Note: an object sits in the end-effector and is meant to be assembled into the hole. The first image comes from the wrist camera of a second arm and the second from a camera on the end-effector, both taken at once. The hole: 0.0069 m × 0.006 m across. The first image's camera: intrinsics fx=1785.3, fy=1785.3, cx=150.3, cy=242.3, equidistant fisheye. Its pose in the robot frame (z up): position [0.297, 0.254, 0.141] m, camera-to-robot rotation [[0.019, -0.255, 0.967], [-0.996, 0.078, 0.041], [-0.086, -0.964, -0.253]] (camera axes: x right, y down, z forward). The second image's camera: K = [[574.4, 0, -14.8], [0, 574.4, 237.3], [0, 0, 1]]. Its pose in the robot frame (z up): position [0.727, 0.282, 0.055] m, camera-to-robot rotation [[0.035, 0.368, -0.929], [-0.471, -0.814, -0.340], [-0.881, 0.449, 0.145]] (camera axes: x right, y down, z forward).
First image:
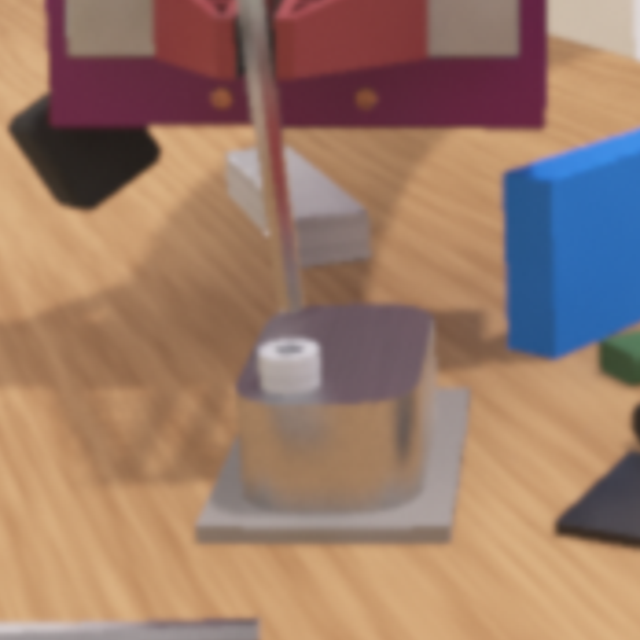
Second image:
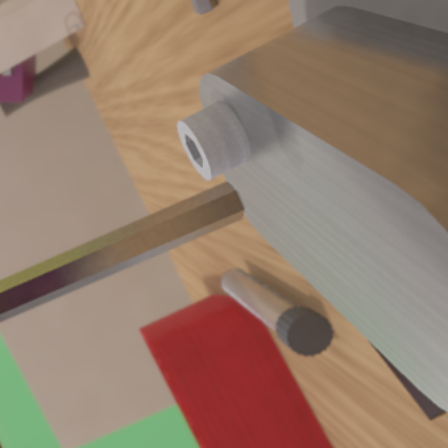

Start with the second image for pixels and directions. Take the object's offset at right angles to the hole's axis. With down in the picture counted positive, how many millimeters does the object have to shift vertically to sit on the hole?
-9.9 mm

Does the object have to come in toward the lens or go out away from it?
out

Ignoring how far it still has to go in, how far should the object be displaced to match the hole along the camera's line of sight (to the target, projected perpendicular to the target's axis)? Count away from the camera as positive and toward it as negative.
+17.5 mm

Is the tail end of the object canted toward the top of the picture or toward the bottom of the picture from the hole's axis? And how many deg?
Up, 3°

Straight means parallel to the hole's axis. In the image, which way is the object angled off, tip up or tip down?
Tip down
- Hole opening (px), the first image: (288, 349)
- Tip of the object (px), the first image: (291, 309)
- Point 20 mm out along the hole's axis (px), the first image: (281, 250)
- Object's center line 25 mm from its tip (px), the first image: (276, 191)
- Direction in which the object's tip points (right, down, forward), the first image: [0.14, 0.96, 0.24]
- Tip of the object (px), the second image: (236, 199)
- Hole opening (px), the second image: (193, 150)
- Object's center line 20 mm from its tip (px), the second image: (109, 254)
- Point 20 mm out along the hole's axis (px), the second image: (91, 202)
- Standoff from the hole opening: 1.9 mm
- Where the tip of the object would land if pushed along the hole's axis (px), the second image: (249, 193)
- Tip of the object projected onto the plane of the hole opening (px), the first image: (292, 318)
